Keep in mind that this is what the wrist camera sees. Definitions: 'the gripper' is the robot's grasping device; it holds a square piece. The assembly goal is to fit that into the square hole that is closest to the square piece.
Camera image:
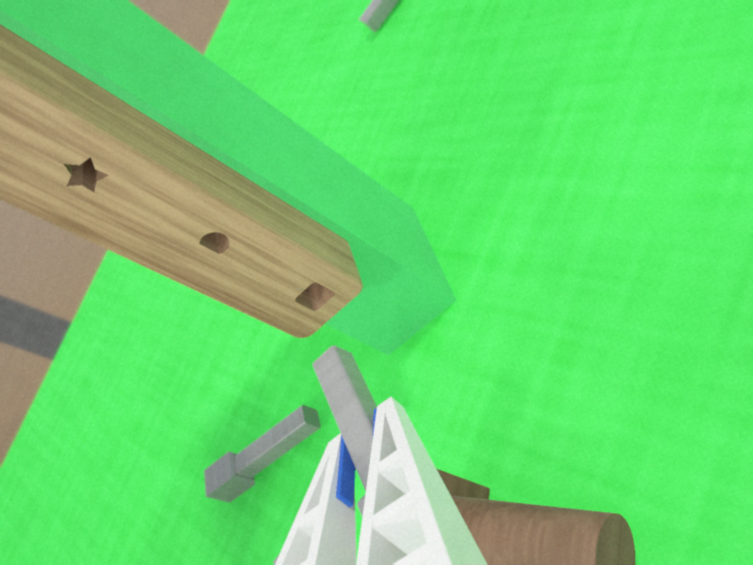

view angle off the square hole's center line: 46°
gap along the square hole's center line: 22 mm
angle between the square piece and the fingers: 28°

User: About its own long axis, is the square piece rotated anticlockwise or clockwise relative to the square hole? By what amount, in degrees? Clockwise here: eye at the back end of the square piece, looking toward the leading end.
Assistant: clockwise, 2°
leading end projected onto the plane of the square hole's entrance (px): (315, 297)
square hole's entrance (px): (314, 296)
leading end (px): (332, 359)
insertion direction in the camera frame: [-0.25, -0.68, 0.68]
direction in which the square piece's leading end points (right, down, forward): [-0.37, -0.66, 0.65]

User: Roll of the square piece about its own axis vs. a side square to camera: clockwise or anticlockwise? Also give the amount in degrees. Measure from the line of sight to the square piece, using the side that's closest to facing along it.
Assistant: anticlockwise, 29°

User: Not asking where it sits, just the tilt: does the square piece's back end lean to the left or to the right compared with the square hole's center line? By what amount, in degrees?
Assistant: right, 7°

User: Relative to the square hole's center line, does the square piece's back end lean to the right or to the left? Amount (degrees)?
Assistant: right, 7°
